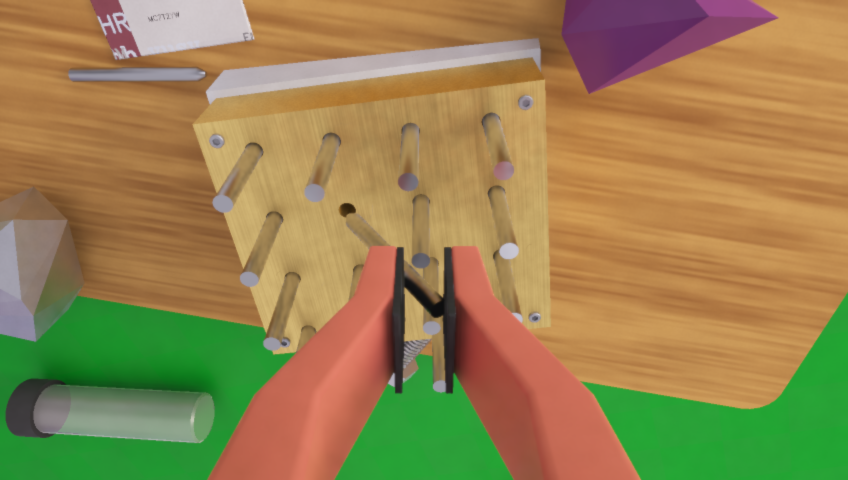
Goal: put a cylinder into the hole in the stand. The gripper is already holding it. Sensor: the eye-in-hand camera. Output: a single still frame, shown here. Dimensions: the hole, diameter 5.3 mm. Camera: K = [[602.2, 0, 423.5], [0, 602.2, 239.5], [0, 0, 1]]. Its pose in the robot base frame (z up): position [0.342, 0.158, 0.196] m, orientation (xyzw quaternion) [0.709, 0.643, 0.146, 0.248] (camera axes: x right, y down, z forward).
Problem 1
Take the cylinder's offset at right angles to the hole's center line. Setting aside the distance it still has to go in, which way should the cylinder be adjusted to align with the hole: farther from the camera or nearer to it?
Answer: Farther

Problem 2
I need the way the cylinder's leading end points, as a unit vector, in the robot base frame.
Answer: [-0.08, -0.61, -0.79]

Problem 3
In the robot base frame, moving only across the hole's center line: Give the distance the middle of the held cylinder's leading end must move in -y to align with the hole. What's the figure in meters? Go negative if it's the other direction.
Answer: +0.0020

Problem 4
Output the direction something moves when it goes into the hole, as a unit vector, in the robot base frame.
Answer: [0.00, -0.11, -0.99]

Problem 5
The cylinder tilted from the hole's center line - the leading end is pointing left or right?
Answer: left

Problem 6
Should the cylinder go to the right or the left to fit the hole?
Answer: It should go to the left.

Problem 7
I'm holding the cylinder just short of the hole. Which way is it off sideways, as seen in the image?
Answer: Right.

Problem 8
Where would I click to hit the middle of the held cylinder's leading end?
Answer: (349, 216)

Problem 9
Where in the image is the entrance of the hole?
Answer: (347, 210)

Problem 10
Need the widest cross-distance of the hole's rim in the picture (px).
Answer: 17 px

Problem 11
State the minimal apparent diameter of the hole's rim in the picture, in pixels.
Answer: 15 px

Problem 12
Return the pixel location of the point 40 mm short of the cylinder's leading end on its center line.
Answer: (419, 289)

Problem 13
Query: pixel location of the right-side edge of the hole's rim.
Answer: (355, 212)

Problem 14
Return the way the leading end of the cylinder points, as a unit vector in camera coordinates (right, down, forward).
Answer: [-0.52, -0.47, 0.72]

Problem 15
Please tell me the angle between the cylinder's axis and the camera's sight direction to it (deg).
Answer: 38 degrees

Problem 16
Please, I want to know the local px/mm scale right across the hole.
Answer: 3.3

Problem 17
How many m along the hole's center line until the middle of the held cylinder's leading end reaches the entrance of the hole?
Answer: 0.0088 m

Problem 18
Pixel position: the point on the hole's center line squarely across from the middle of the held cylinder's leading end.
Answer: (344, 225)

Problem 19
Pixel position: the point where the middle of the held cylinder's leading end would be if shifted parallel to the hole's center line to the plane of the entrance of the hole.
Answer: (352, 201)
